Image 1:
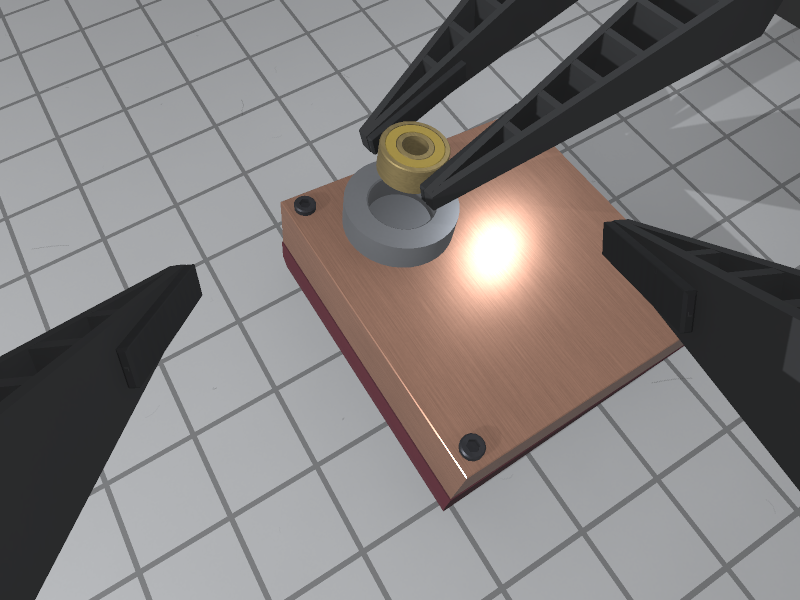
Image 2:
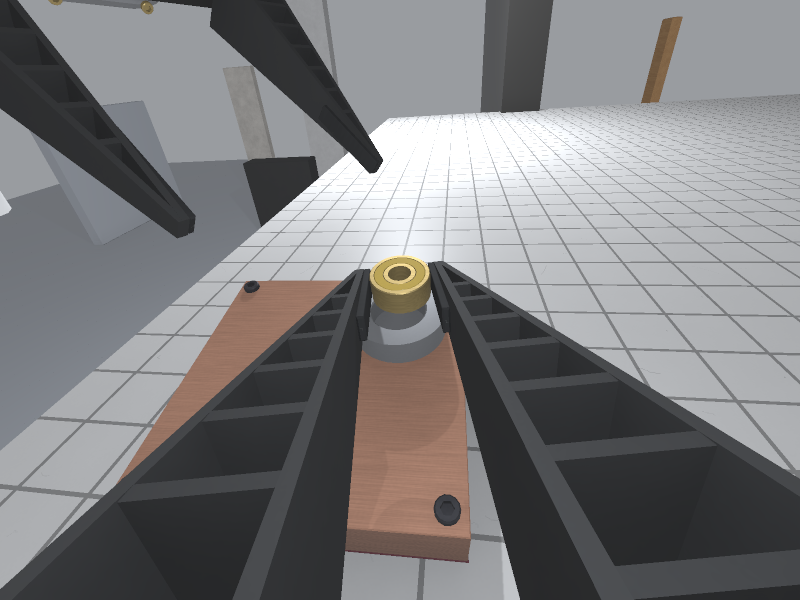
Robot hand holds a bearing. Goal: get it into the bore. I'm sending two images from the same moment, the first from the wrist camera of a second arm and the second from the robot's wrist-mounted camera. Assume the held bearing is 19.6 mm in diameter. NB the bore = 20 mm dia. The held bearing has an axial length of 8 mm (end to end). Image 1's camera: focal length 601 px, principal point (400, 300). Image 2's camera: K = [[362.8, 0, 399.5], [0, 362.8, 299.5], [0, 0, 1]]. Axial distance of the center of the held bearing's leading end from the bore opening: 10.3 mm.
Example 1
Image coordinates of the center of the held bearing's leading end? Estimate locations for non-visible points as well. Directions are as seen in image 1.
(410, 167)
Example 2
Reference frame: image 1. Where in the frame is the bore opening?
(402, 201)
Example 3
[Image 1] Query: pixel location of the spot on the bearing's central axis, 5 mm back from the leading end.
(413, 154)
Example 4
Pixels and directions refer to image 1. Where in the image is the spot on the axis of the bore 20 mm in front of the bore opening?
(411, 151)
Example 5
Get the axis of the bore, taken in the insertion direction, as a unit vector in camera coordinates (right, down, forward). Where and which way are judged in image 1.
[-0.12, 0.52, 0.85]
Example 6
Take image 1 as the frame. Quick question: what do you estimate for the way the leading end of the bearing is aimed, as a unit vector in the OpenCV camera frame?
[-0.14, 0.53, 0.84]
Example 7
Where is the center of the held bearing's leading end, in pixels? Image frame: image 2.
(401, 292)
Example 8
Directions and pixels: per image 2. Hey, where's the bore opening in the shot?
(398, 308)
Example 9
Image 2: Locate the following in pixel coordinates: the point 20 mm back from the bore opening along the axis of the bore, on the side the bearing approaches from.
(392, 264)
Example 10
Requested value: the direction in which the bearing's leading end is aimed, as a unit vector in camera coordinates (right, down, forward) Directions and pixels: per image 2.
[0.08, 0.72, 0.69]
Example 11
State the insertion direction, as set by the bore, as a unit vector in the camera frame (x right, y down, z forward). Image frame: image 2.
[0.08, 0.74, 0.67]
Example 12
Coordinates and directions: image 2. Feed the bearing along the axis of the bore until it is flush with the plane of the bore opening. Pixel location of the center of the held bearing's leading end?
(403, 314)
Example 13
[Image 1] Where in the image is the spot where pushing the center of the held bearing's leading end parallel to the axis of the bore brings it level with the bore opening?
(405, 192)
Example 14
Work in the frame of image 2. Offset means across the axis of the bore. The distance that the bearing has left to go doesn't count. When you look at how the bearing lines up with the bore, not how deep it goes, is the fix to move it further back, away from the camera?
Yes
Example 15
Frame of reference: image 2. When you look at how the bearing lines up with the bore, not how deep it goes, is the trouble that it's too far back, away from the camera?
No
